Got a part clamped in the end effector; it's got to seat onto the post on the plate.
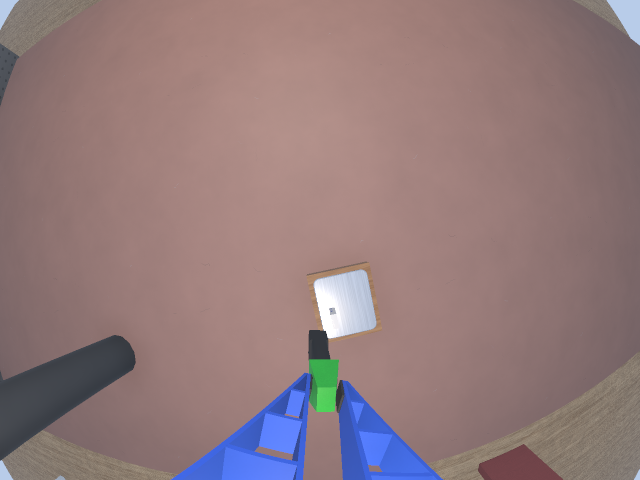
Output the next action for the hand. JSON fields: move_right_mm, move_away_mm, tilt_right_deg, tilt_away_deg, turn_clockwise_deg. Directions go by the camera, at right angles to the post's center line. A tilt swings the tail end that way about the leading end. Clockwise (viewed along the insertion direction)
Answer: {"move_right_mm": 16.3, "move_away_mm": -14.4, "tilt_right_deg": -3, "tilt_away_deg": -5, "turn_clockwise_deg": -14}
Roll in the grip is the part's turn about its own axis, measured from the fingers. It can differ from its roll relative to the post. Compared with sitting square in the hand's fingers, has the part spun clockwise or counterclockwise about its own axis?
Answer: counterclockwise
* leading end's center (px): [317, 342]
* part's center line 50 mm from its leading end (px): [321, 371]
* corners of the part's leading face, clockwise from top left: [308, 329], [326, 330], [325, 354], [308, 353]
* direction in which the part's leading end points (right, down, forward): [-0.07, -0.04, 1.00]
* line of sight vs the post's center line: 15 degrees
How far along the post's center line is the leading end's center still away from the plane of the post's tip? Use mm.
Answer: Can't tell exactly when looking along the axis: probably 0 to 10 mm. A side view would settle it.
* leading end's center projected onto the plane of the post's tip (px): [317, 339]
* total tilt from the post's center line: 6 degrees
